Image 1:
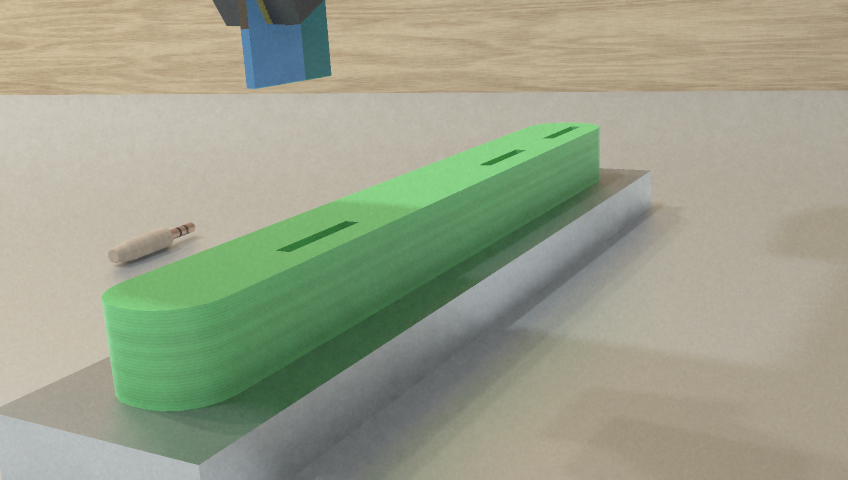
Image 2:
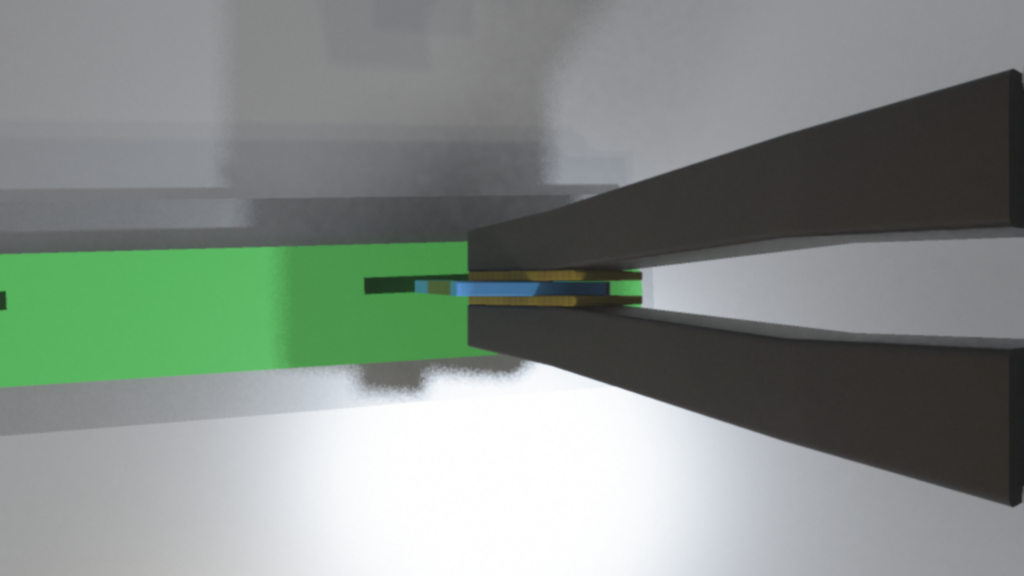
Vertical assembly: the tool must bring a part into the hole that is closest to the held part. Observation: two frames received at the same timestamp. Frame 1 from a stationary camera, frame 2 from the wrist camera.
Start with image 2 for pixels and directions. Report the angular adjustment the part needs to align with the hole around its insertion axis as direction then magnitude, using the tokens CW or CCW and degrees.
CCW 2.4
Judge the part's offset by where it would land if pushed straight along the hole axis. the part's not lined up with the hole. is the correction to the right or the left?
to the left
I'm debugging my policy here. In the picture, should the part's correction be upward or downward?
Upward
